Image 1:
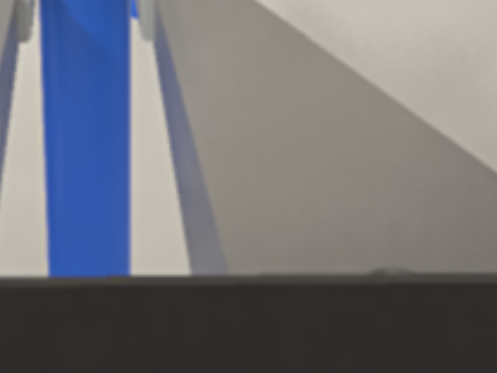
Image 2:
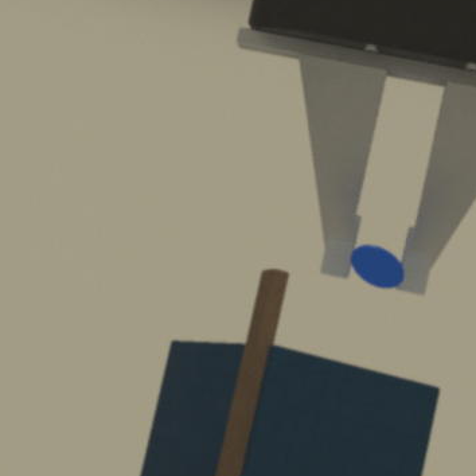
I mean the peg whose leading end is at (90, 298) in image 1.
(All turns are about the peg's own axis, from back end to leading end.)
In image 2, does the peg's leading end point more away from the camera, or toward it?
toward
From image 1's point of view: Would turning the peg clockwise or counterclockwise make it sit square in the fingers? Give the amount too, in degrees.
clockwise, 19°
